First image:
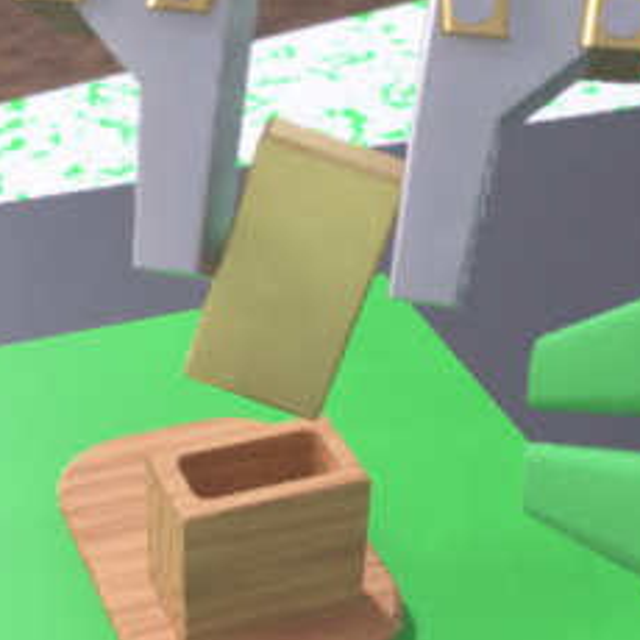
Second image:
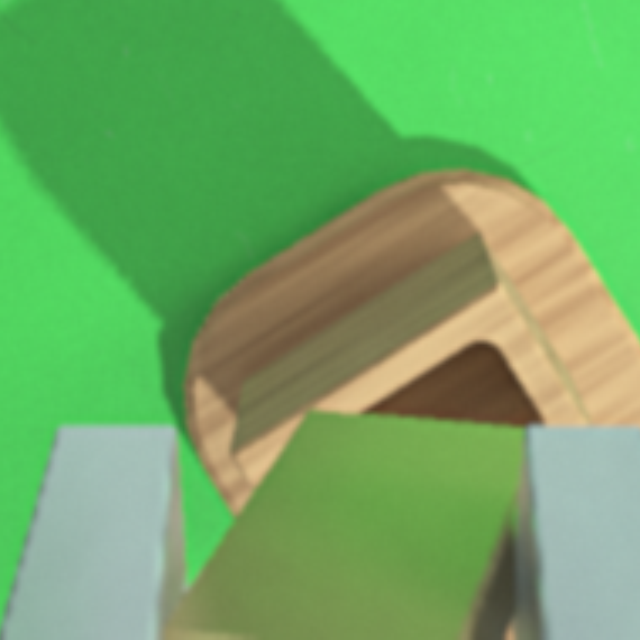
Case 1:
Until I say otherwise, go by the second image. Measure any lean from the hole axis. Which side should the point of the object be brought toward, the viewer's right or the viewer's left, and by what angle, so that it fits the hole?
The viewer's left, 15°
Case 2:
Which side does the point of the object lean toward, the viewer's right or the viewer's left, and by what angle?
The viewer's right, 15°
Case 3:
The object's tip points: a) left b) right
b
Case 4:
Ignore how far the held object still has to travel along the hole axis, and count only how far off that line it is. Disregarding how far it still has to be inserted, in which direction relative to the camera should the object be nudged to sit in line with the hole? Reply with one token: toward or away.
away
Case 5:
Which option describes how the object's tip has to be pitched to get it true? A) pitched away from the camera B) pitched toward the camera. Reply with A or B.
A
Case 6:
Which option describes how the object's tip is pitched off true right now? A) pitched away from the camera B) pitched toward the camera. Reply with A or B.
B
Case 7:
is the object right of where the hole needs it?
yes
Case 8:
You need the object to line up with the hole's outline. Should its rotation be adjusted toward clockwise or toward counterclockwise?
It should be adjusted toward counterclockwise.
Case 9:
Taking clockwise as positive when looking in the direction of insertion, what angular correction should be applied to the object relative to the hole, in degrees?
-32°
